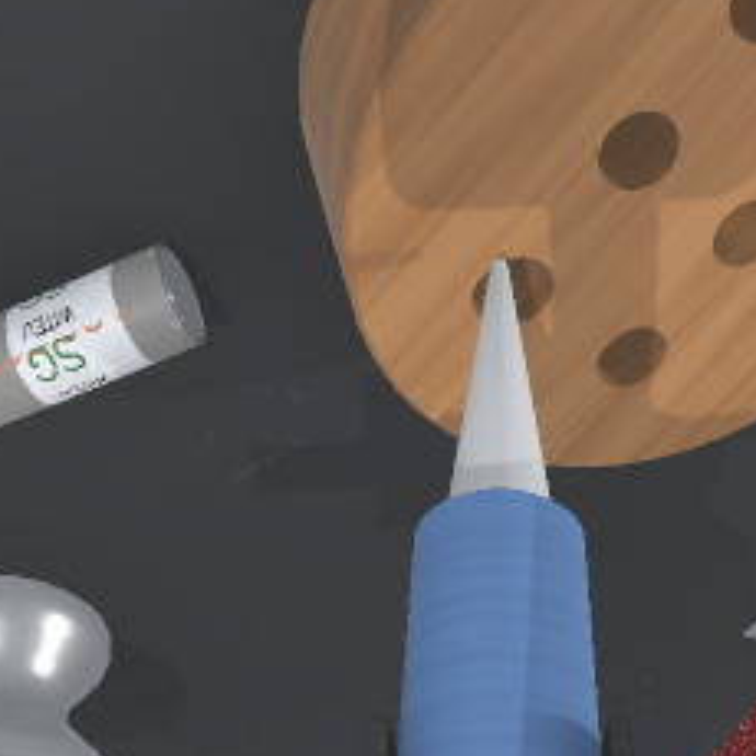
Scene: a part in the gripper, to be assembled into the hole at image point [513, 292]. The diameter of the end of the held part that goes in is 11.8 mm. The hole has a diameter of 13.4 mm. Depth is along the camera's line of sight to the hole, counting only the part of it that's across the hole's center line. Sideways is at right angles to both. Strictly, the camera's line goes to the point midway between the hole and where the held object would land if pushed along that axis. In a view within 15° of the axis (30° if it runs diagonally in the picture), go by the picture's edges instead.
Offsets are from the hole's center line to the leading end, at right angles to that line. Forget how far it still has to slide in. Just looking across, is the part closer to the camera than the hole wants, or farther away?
closer
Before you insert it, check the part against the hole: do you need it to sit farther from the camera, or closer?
Farther
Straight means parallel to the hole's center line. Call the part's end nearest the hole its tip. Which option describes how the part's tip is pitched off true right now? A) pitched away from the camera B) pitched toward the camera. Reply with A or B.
A
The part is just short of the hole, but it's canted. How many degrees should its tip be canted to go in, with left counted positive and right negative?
+16°
